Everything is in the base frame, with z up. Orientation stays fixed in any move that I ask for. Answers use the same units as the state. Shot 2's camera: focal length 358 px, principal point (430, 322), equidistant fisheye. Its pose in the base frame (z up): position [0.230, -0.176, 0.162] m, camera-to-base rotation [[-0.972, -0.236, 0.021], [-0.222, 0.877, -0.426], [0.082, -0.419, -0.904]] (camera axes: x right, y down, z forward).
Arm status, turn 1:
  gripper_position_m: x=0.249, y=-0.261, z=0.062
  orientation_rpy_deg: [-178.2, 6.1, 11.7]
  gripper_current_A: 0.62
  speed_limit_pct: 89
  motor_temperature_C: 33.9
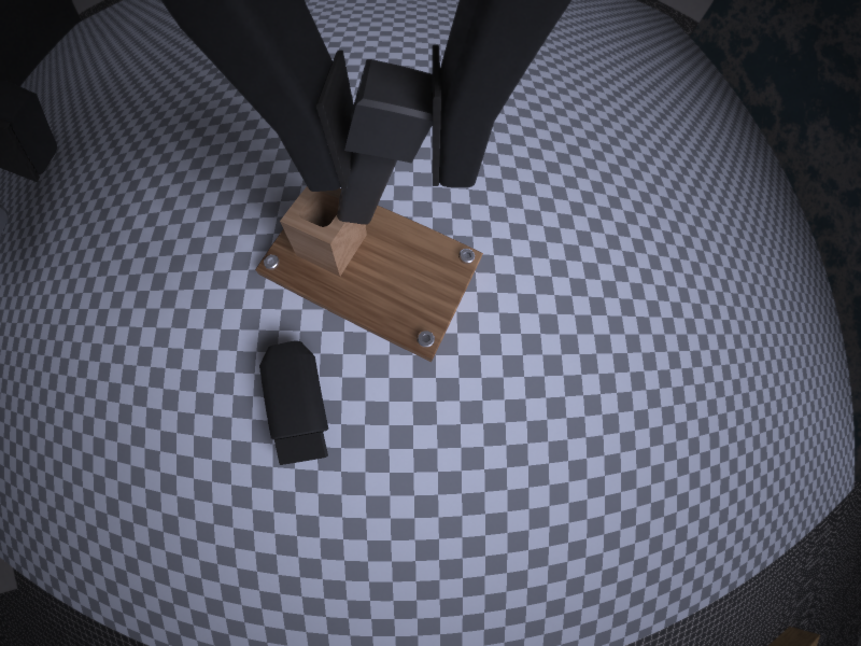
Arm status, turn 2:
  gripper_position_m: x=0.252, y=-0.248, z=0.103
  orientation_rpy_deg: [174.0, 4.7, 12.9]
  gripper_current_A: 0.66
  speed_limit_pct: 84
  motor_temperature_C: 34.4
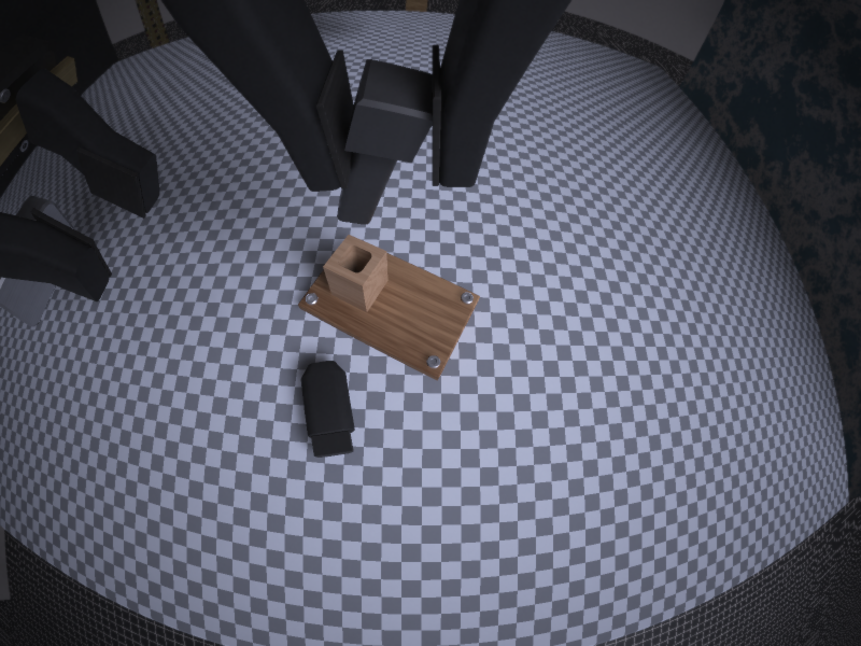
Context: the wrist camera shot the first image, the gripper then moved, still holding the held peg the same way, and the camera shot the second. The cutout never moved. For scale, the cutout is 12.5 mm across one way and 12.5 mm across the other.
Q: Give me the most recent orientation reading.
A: [174.0, 4.7, 12.9]

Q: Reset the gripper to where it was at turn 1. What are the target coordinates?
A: x=0.249, y=-0.261, z=0.062

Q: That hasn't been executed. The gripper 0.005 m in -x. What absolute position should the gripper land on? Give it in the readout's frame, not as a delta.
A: x=0.247, y=-0.248, z=0.103
